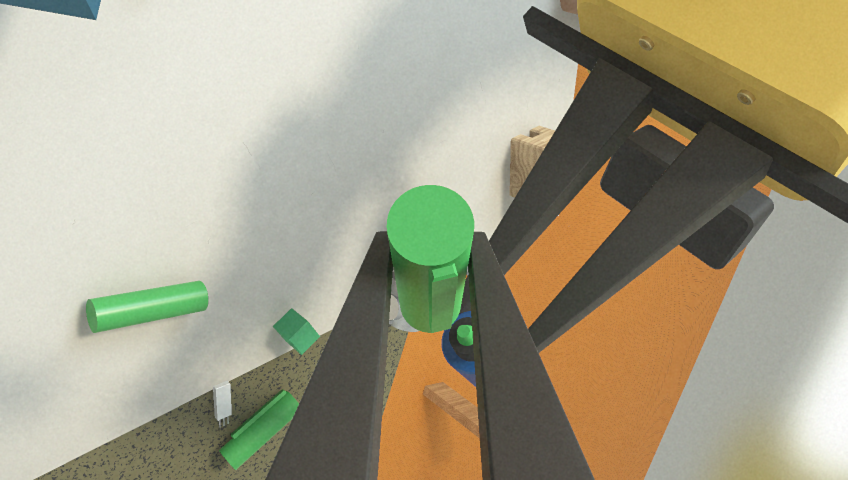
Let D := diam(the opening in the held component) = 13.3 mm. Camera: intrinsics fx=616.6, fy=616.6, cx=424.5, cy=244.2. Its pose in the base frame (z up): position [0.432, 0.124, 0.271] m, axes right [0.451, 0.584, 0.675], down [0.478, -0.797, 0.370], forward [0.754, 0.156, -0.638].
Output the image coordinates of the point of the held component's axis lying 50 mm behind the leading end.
(430,226)
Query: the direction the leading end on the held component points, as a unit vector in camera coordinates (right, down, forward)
[0.01, 0.36, 0.93]
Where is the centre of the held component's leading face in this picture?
(430,303)
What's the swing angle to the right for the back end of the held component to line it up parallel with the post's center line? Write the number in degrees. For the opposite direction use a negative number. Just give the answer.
-14
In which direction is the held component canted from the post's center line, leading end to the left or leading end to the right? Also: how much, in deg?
left, 14°
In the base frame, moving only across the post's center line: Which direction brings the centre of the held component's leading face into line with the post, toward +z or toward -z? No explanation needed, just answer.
+z
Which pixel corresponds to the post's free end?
(463,331)
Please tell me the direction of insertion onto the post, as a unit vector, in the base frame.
[0.96, 0.00, -0.26]
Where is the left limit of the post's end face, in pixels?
(457,331)
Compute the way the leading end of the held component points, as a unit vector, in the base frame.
[0.88, -0.14, -0.46]
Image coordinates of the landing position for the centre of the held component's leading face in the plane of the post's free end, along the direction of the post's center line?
(455,331)
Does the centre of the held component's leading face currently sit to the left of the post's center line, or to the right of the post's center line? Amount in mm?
left, 2 mm
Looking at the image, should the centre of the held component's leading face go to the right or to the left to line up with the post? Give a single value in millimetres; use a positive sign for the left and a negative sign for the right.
-2
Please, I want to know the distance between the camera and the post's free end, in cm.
18.4 cm
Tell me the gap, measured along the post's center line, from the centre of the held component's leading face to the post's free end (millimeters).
30 mm
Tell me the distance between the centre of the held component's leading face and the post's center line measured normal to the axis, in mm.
2 mm
